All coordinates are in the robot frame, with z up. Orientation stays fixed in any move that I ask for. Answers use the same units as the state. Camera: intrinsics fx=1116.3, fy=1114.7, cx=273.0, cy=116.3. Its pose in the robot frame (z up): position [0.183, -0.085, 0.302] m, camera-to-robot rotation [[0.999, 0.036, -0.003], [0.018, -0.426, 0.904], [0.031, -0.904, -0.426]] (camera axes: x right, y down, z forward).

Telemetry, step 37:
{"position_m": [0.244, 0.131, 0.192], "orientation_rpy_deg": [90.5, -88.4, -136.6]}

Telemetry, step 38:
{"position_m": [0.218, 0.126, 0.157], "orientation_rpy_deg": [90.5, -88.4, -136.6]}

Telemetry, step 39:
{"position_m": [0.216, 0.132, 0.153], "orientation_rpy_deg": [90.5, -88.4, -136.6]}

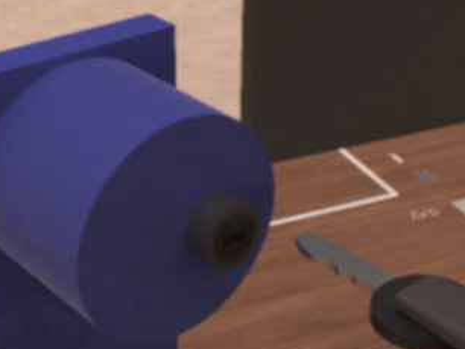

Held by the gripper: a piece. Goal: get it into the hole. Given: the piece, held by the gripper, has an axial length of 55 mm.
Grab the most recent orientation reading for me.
[90.5, -88.4, -136.6]
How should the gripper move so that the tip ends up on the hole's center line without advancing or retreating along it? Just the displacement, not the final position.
[-0.009, -0.009, 0.000]
